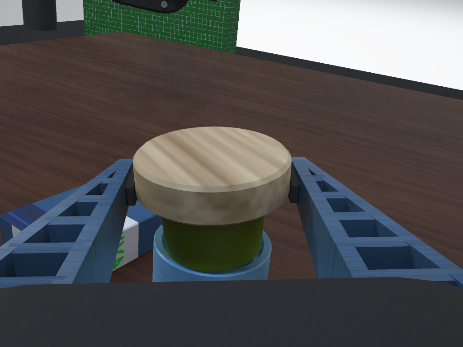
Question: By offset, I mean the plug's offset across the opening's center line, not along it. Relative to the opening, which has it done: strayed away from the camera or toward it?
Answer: toward

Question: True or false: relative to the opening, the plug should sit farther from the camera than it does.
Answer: True

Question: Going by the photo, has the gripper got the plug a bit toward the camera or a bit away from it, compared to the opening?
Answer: A bit toward the camera, 3.6 mm.

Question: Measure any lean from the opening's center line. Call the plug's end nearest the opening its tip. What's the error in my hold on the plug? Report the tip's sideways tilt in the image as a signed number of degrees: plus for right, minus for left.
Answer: 5°
